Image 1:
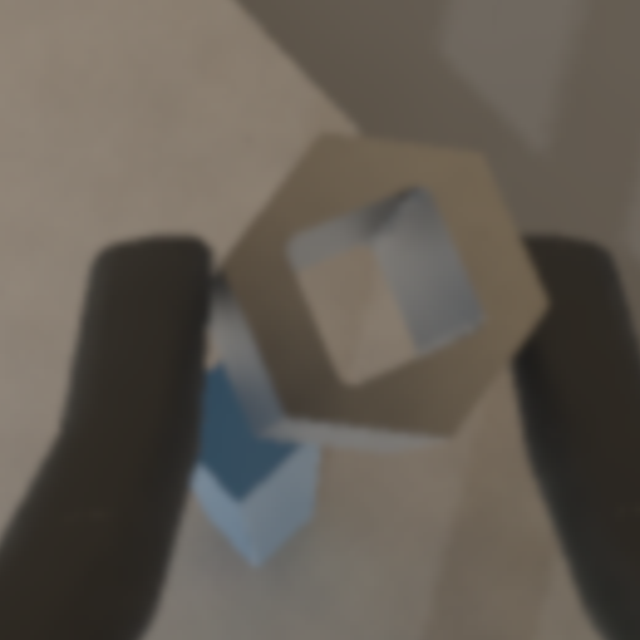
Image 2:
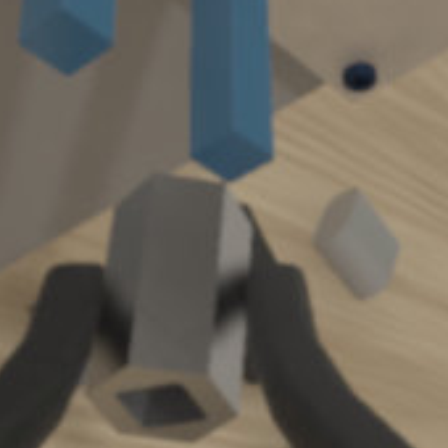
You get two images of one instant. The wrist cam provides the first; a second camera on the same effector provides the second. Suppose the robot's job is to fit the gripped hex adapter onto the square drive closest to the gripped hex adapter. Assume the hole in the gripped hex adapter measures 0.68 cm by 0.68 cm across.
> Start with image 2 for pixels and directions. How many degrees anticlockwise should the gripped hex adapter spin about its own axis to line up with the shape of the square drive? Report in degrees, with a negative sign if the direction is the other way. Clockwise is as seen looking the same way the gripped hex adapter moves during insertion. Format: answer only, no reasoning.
19.6

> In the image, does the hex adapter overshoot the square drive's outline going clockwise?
Yes.

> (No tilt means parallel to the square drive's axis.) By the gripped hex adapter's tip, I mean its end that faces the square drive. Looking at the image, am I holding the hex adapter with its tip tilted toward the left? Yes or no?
No

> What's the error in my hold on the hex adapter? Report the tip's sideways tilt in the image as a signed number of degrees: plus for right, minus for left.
4.3°

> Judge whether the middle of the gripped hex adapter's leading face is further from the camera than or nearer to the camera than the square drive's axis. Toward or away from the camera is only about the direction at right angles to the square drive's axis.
further

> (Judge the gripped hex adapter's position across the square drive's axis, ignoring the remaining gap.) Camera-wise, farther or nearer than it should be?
Farther

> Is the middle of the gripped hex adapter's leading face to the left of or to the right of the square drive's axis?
left

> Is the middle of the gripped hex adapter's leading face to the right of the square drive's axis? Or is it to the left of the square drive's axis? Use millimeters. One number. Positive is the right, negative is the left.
-5

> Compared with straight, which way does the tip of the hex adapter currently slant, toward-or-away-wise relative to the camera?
Away from the camera

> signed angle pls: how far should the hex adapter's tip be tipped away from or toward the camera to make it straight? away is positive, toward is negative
-4.2°
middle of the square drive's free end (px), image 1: (242, 419)
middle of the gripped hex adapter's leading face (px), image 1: (336, 325)
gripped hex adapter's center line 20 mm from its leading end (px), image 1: (378, 289)
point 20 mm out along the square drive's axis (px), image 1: (233, 368)
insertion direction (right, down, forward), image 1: [-0.04, 0.30, 0.95]
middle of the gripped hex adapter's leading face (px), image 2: (183, 214)
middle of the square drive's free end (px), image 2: (231, 158)
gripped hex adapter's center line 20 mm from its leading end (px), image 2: (164, 381)
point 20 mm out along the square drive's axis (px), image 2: (234, 329)
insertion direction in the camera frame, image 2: [0.00, -0.84, 0.54]
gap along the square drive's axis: 4 mm
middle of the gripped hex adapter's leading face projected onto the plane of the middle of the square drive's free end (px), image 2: (183, 184)
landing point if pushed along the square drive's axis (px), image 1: (334, 336)

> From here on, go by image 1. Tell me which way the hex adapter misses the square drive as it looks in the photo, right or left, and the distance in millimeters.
Right, 5 millimeters

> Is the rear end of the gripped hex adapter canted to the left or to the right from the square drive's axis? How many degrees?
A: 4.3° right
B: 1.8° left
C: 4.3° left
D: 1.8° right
A

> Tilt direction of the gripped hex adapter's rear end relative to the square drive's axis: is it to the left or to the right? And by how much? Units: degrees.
right, 4.3°
